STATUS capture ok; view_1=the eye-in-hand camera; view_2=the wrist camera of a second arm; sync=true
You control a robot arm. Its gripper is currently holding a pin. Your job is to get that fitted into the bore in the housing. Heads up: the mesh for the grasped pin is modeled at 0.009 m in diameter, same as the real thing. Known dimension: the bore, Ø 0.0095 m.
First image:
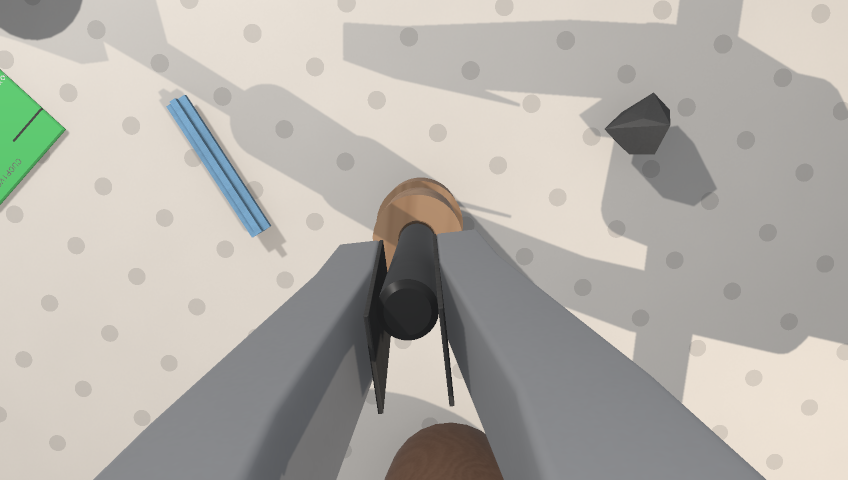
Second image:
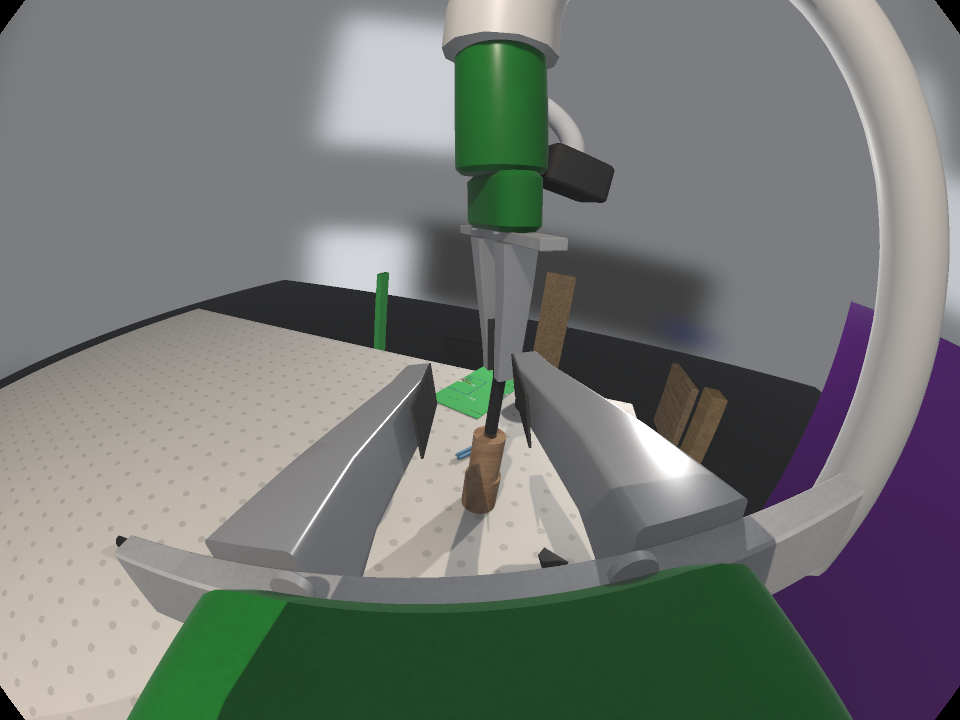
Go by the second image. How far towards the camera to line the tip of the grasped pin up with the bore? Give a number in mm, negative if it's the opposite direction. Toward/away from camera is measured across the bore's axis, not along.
0.1
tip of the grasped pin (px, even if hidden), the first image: (417, 240)
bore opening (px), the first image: (417, 239)
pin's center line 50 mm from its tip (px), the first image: (412, 278)
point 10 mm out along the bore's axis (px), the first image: (416, 245)
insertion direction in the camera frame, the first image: [0.01, -0.13, 0.99]
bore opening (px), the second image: (490, 434)
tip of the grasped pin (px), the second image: (490, 432)
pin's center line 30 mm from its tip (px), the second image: (496, 395)
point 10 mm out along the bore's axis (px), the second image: (492, 423)
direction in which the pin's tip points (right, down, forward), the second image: [-0.13, 0.92, 0.36]
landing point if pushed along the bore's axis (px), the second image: (490, 434)
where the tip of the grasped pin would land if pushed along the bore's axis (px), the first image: (417, 239)
